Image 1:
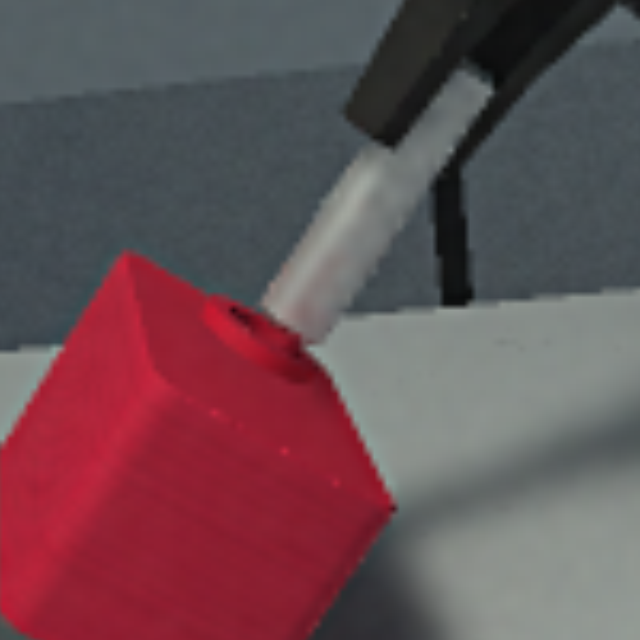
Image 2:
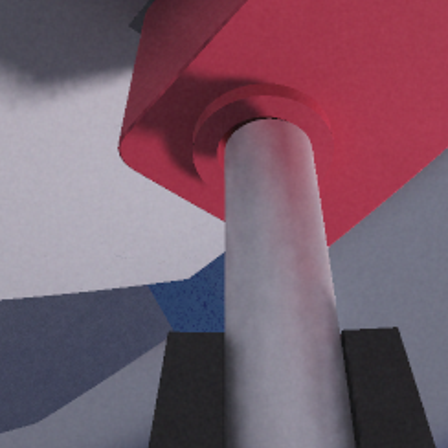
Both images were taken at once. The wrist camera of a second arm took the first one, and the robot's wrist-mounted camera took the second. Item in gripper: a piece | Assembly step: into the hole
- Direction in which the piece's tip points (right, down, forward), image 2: [0.00, -0.51, 0.86]
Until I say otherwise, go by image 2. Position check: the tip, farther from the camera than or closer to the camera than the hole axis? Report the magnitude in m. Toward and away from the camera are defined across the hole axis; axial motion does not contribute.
Closer, 0.0037 m
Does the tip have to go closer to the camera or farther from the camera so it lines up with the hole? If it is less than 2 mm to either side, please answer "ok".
Farther
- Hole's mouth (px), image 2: (263, 153)
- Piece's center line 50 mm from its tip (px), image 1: (447, 90)
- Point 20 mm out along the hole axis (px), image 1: (328, 238)
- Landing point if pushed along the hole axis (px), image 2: (267, 135)
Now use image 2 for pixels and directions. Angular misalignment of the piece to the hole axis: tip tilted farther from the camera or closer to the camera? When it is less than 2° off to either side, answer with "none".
none
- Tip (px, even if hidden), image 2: (267, 147)
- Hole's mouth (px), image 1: (265, 332)
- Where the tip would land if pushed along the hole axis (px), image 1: (277, 343)
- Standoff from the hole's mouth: 0.0031 m
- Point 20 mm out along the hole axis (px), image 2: (269, 243)
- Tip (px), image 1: (287, 329)
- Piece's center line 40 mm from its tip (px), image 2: (284, 364)
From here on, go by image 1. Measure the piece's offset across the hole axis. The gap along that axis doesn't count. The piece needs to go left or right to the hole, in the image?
Left
